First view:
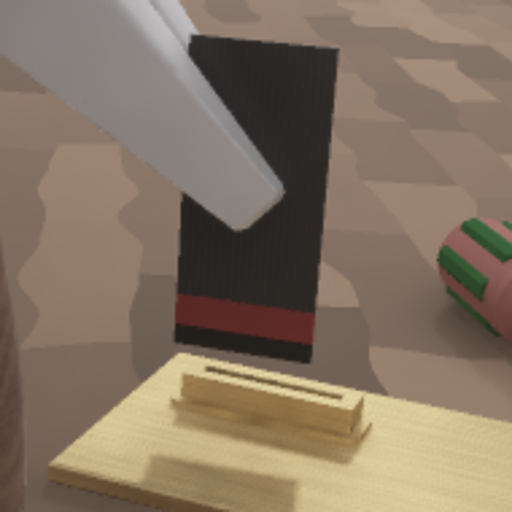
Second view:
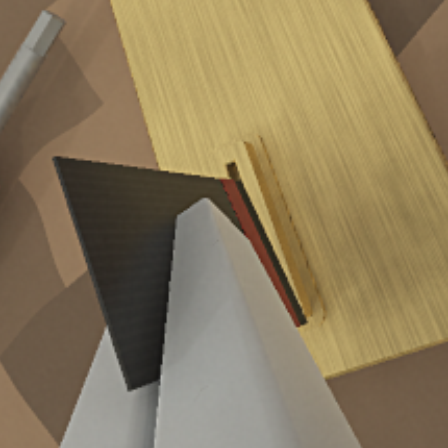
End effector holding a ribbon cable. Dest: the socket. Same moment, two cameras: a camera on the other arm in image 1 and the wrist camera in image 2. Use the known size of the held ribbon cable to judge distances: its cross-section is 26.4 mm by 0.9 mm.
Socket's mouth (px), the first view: (272,382)
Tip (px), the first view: (241,352)
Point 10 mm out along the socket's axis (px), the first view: (276,334)
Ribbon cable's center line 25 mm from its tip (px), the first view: (250,225)
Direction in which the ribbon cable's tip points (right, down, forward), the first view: [-0.04, 0.94, 0.35]
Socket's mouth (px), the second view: (252,231)
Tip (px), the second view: (271,249)
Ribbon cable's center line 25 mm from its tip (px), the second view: (213,253)
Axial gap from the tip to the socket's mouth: 7.0 mm
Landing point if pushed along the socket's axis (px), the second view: (284,248)
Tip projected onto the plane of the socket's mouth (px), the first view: (239,386)
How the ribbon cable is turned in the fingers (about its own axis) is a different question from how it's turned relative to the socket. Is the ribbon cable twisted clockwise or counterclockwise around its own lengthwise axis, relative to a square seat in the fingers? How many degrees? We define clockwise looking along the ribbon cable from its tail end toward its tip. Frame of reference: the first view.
4° clockwise
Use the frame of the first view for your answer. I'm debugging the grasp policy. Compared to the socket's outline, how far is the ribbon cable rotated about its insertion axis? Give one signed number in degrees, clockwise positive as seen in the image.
-7°
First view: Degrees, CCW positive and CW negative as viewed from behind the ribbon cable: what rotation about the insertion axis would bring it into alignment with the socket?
-7°
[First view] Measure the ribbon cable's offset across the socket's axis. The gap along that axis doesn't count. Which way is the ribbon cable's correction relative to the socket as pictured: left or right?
Right
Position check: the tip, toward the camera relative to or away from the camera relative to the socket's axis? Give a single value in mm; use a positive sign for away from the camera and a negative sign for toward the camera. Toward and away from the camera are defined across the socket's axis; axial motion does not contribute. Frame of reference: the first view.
-3.1
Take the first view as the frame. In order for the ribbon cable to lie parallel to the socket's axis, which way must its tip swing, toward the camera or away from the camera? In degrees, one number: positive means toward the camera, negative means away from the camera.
0
